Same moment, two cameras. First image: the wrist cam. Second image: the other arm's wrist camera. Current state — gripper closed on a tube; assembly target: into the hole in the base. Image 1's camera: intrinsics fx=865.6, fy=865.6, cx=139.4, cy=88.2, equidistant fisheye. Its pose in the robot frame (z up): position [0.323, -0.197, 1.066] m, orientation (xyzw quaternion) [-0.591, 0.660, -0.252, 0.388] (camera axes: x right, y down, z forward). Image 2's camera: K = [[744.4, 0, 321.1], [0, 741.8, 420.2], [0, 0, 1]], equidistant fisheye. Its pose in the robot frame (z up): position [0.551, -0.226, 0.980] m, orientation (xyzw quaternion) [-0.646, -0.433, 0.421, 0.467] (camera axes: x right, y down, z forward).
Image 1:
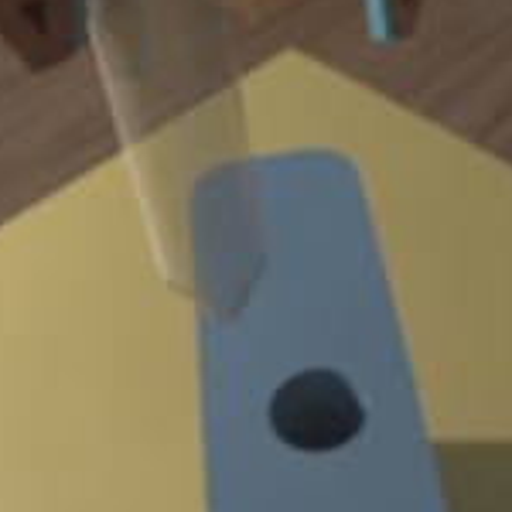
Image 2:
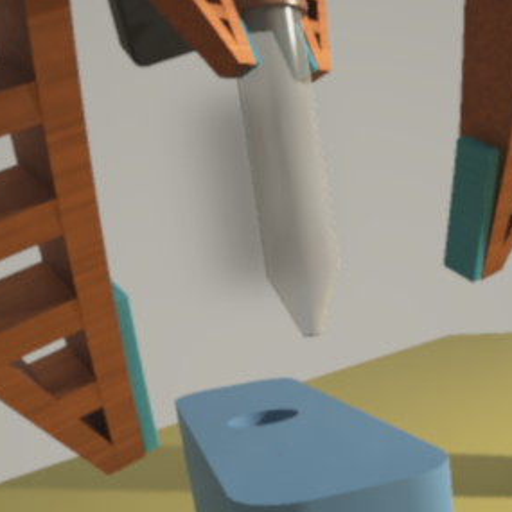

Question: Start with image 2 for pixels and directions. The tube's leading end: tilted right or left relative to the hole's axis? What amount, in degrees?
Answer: 0°
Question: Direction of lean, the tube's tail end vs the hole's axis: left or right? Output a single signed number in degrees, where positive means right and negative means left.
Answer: 0
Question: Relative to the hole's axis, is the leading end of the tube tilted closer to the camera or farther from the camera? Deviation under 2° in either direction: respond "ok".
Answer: ok
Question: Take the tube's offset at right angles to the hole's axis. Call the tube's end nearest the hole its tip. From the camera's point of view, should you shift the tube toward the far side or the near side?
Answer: The far side
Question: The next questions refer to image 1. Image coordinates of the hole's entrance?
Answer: [318, 409]
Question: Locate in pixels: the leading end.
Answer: [227, 315]
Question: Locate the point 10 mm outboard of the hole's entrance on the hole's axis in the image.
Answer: [313, 373]
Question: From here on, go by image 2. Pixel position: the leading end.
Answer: [312, 335]
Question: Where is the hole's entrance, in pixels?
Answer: [263, 417]
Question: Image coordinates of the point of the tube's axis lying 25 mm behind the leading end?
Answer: [294, 214]
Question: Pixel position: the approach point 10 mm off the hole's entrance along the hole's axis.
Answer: [255, 372]
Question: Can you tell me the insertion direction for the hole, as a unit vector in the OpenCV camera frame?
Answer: [0.14, 0.97, 0.21]
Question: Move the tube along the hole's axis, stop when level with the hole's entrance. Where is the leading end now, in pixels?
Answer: [323, 413]
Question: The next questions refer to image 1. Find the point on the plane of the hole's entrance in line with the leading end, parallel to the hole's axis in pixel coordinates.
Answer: [241, 377]
